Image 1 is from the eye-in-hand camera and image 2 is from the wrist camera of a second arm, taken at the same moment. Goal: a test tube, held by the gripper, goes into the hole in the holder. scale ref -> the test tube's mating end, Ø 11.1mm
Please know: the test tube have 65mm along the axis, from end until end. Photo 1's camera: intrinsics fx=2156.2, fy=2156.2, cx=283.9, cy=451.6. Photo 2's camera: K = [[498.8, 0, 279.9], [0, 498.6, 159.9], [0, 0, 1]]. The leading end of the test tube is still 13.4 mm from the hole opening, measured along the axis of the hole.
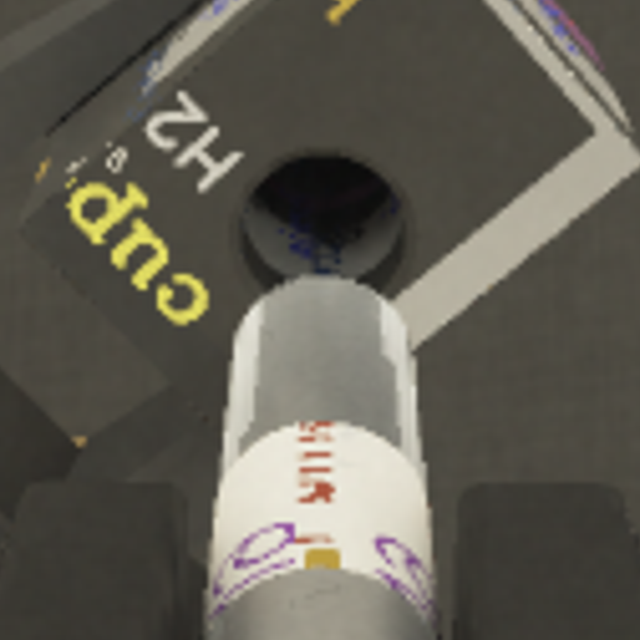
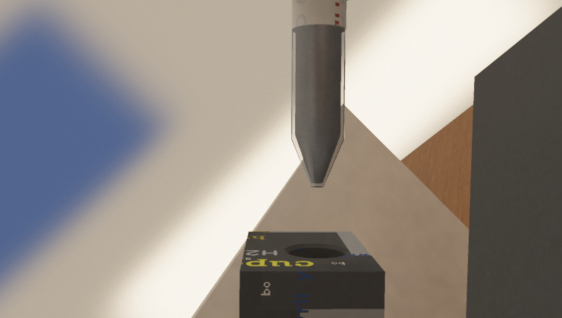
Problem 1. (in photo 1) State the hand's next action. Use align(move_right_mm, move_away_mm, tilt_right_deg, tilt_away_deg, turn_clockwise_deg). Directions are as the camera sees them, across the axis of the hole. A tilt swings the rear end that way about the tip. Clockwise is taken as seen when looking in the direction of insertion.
align(0.0, 0.0, 0, 0, 0)
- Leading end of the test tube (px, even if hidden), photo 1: (322, 304)
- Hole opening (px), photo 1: (323, 238)
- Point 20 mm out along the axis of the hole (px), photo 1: (322, 340)
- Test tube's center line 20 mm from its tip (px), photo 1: (322, 426)
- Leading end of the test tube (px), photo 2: (317, 186)
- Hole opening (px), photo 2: (316, 250)
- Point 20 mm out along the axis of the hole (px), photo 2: (317, 155)
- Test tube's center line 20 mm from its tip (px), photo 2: (318, 90)
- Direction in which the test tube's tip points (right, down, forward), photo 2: [-0.01, 1.00, 0.05]
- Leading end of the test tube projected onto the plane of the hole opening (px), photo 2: (316, 250)
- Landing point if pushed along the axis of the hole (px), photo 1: (323, 238)
